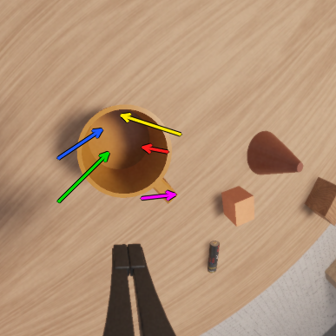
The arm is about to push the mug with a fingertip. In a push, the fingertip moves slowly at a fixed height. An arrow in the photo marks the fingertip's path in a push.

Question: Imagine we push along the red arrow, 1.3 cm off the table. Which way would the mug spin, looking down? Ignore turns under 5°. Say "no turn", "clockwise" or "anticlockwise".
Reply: no turn
